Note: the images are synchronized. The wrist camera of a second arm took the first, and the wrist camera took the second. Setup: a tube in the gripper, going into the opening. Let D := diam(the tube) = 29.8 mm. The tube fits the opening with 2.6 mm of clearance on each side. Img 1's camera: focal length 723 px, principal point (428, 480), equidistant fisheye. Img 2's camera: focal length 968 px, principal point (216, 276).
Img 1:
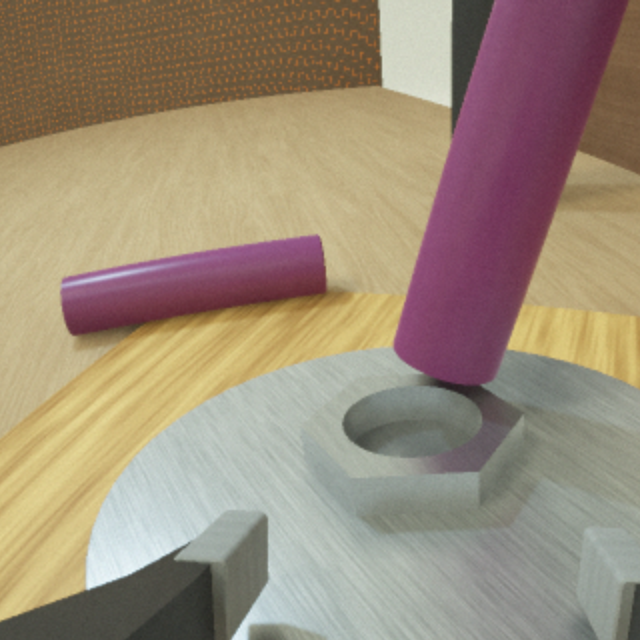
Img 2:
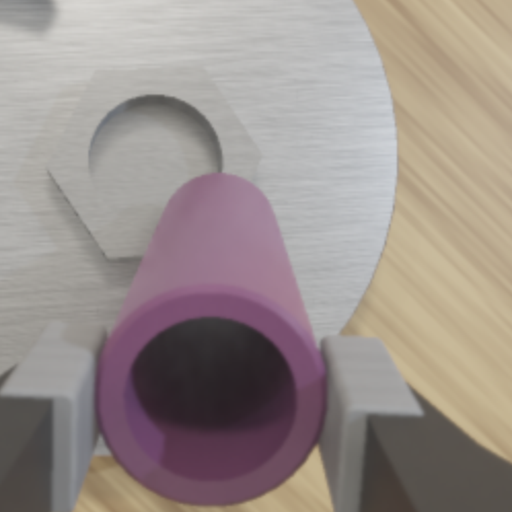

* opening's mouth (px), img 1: (412, 418)
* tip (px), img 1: (445, 357)
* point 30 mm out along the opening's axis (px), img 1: (407, 307)
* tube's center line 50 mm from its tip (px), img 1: (501, 183)
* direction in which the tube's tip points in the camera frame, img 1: [-0.27, 0.80, 0.54]
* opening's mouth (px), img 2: (156, 160)
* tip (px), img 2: (218, 231)
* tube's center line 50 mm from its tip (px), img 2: (216, 271)
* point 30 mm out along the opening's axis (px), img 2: (163, 137)
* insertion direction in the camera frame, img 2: [-0.12, 0.06, 0.99]
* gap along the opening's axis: 5.9 mm
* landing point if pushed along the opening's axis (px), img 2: (216, 233)
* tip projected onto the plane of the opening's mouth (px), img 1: (445, 376)

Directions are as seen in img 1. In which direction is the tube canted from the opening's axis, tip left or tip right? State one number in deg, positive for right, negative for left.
-17

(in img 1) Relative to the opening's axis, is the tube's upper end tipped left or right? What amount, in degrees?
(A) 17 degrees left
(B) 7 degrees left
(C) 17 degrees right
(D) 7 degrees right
C

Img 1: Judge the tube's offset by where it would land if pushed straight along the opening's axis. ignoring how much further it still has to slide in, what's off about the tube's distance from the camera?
it's too far

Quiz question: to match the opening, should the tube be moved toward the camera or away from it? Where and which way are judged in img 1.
Toward it

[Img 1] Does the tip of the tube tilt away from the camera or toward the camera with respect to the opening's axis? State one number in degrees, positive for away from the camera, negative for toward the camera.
-1

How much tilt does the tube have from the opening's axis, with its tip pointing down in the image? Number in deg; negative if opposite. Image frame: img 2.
-16

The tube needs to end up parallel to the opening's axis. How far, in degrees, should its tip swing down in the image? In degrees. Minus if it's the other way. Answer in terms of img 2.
16
